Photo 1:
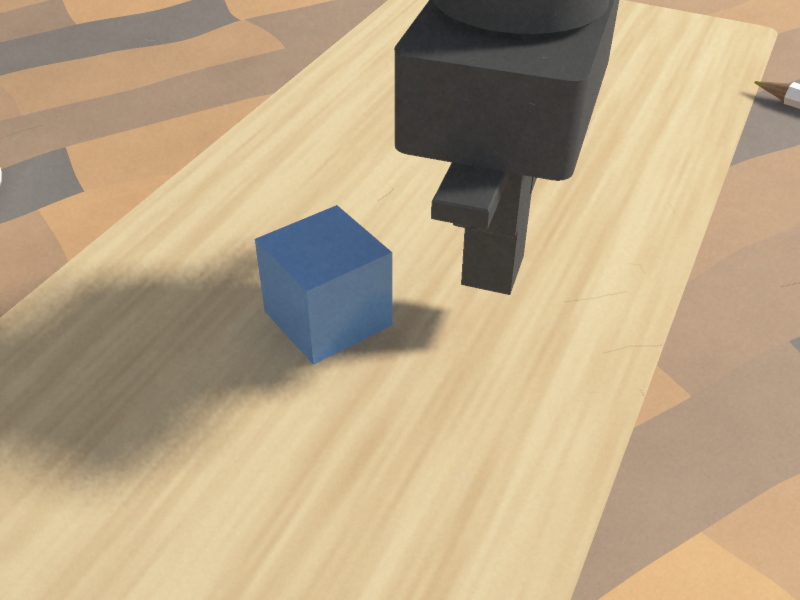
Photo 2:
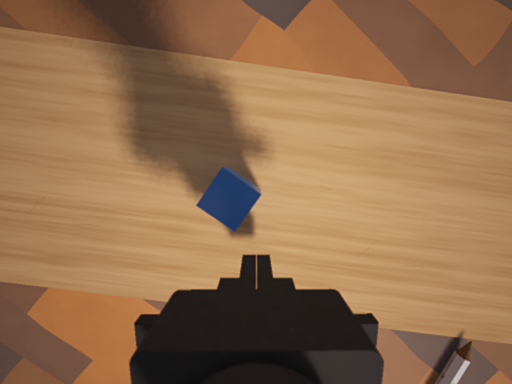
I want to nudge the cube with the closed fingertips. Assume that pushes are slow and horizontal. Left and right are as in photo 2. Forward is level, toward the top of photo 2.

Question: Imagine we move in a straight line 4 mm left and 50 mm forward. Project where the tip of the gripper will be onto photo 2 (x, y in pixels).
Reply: (250, 200)

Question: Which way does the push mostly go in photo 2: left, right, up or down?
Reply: up

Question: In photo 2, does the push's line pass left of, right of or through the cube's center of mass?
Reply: Right of it

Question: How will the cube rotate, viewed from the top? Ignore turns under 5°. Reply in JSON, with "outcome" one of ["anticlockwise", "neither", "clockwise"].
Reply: {"outcome": "anticlockwise"}
